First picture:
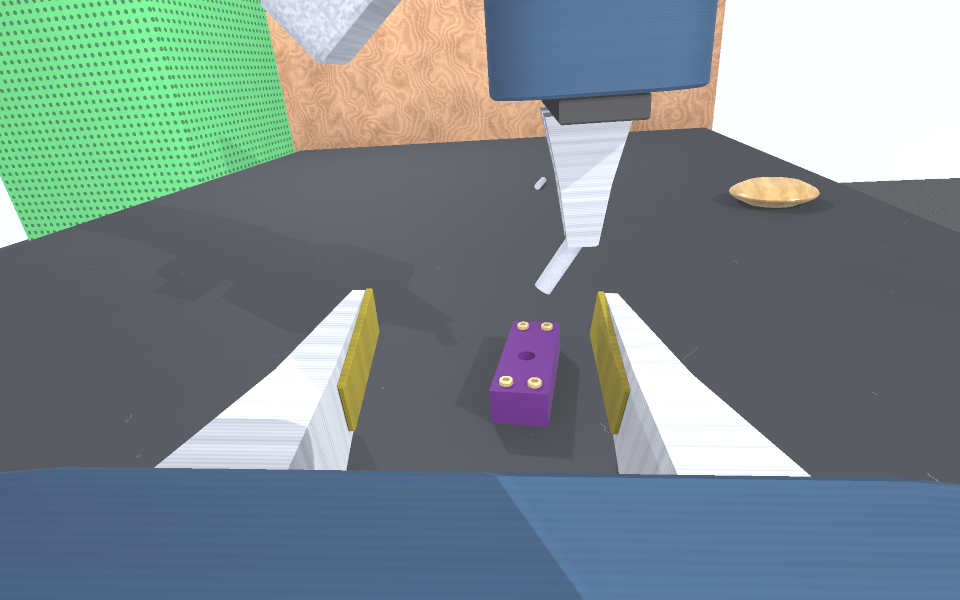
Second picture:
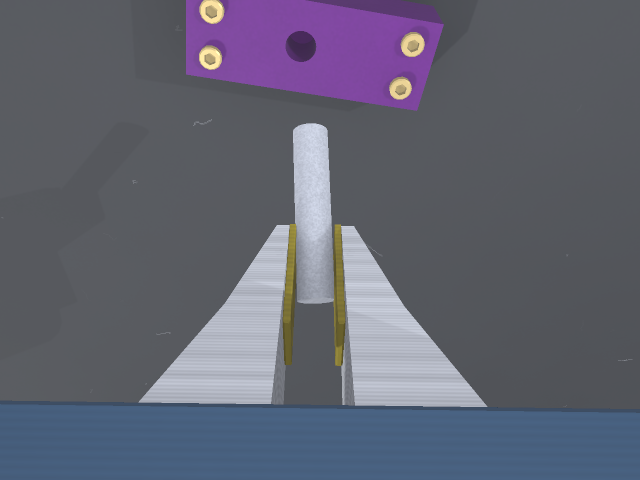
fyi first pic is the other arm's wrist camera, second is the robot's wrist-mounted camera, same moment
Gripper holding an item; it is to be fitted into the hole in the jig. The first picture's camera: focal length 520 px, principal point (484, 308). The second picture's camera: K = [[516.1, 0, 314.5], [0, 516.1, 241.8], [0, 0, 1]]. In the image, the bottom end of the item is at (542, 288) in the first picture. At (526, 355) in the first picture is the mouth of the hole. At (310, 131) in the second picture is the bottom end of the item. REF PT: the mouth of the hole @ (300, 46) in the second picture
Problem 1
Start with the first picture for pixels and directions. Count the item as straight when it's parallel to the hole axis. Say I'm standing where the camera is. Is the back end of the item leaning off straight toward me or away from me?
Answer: Away

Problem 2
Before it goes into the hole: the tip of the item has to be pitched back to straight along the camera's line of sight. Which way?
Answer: Away from the lens

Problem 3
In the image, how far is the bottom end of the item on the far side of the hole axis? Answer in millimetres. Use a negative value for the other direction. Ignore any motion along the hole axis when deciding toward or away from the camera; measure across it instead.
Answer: 2.6

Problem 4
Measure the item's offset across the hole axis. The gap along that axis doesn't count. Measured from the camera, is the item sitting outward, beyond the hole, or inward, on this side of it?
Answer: Outward

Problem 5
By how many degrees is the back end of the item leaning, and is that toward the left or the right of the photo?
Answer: 34°, toward the right.

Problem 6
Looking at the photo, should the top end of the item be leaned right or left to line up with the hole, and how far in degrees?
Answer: Left, 34°
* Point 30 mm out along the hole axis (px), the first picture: (523, 282)
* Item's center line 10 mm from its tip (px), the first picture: (557, 266)
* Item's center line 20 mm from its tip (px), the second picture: (313, 233)
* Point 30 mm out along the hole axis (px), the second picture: (295, 107)
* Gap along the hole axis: 26.2 mm
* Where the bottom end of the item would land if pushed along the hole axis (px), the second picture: (312, 76)
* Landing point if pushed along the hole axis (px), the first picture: (543, 351)

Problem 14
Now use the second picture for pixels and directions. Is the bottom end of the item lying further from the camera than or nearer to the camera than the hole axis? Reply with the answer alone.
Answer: Further

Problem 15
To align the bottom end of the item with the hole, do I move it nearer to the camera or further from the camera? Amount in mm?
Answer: 6.5 mm nearer
